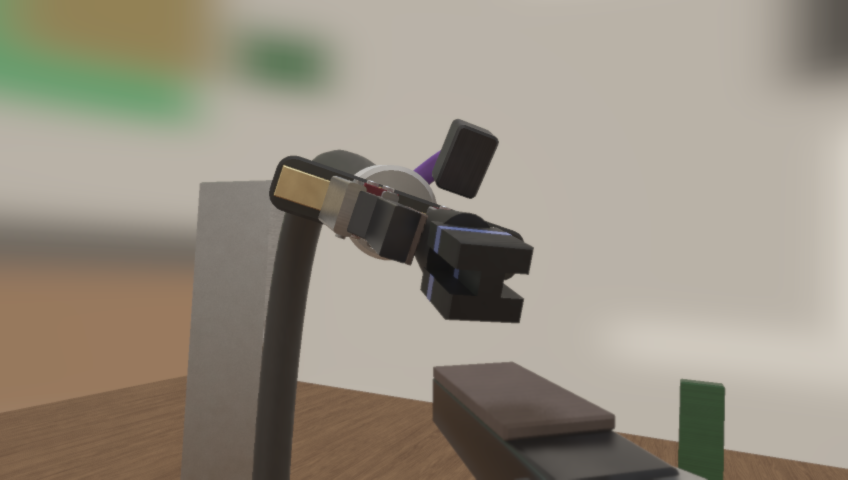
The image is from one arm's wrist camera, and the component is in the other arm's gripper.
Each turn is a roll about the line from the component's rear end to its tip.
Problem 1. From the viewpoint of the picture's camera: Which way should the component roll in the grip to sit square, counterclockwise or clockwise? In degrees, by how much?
clockwise, 12°
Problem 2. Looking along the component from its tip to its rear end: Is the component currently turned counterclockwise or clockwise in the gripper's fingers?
counterclockwise
